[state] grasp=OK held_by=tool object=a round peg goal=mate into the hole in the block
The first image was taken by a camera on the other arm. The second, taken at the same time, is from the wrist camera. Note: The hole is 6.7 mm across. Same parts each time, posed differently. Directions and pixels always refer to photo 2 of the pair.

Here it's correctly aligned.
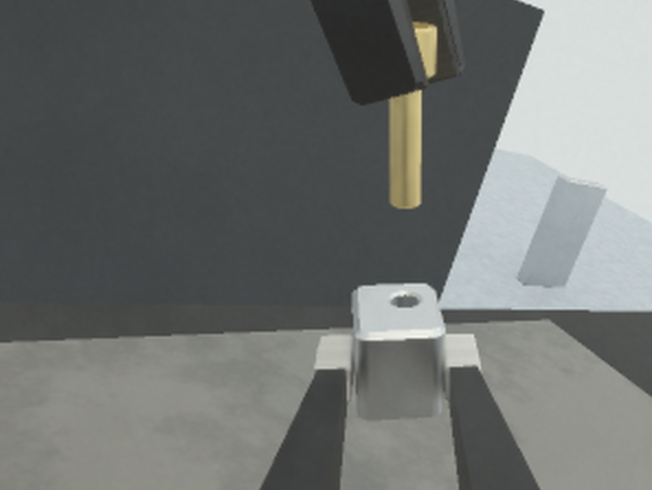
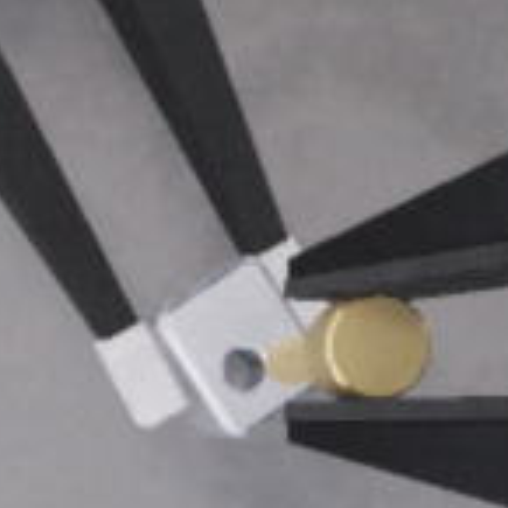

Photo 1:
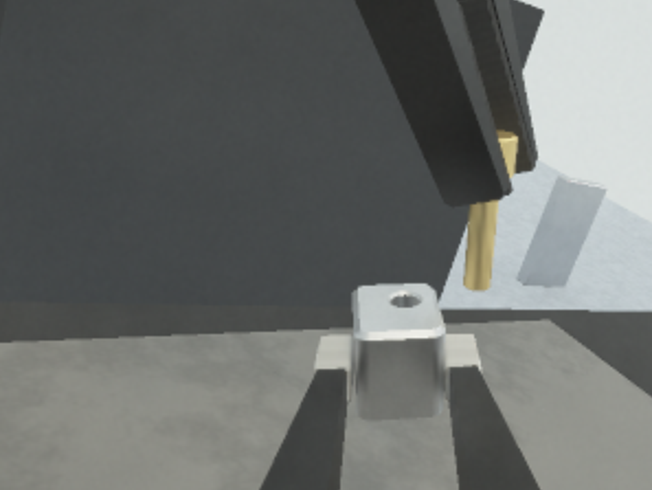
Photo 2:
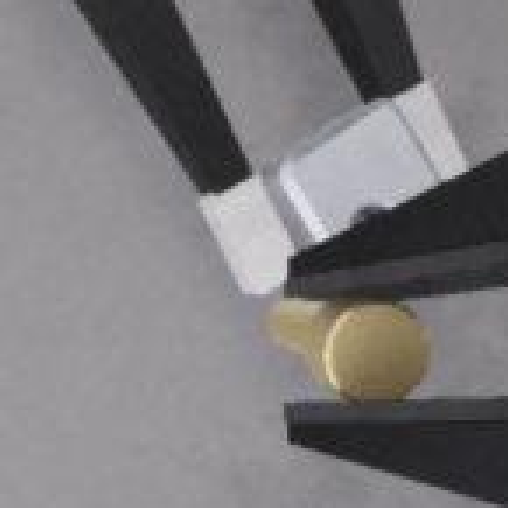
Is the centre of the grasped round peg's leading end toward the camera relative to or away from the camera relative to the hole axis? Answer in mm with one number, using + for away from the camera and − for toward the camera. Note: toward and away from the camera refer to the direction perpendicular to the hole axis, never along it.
-13.5
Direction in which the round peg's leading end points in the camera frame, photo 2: [-0.10, -0.18, 0.98]

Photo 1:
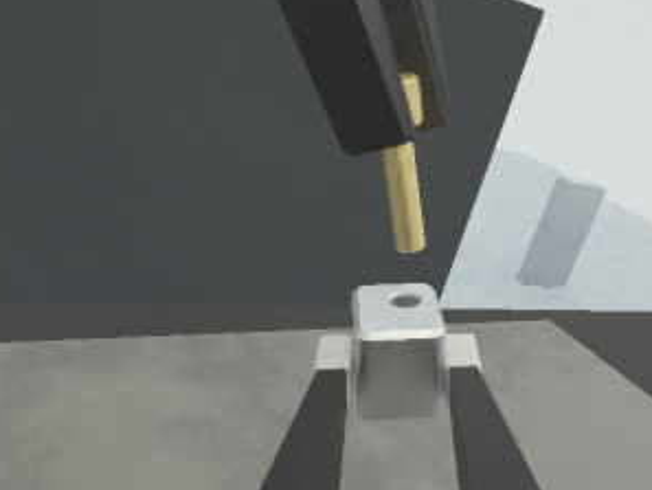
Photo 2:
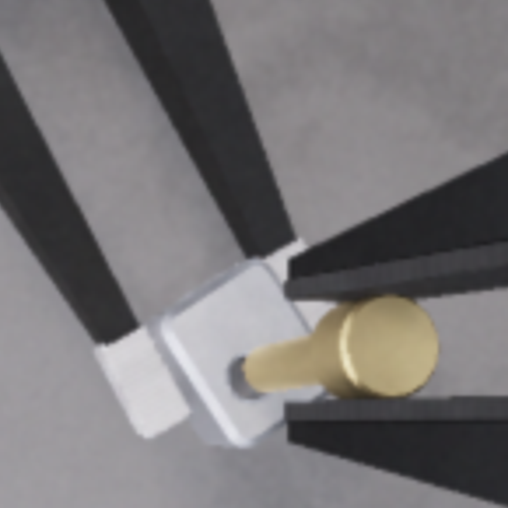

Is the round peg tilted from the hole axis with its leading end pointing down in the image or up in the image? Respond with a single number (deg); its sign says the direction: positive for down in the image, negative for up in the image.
2

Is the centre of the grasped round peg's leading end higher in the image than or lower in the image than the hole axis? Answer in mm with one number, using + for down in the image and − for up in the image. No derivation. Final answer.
-0.6
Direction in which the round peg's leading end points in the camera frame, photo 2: [-0.23, 0.03, 0.97]

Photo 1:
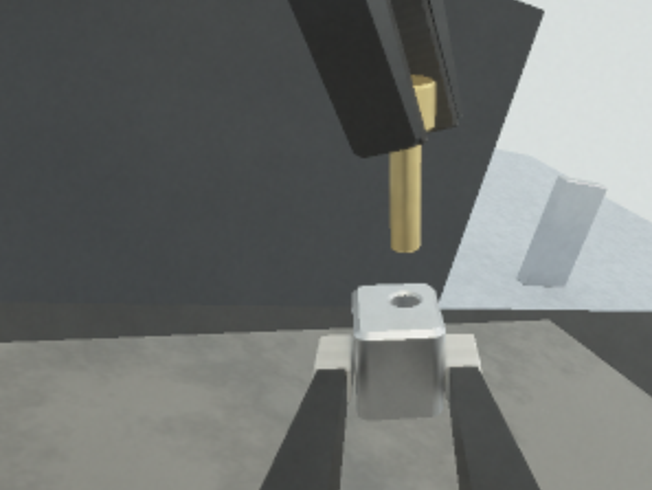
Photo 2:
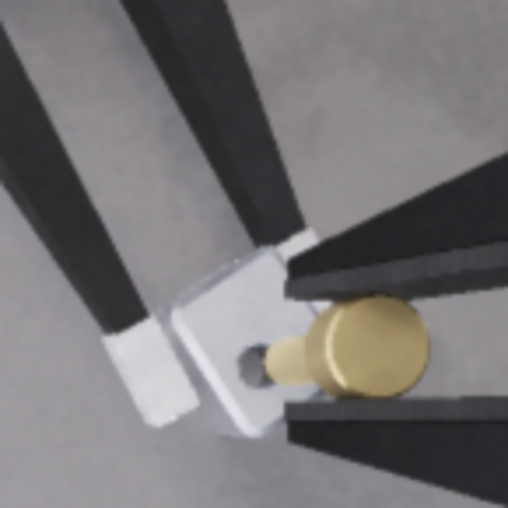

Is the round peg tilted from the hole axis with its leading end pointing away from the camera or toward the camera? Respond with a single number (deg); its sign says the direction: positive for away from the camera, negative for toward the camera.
0

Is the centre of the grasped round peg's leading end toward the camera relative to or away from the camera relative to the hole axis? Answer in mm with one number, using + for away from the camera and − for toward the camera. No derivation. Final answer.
0.0
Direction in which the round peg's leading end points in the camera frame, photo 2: [-0.10, 0.00, 0.99]
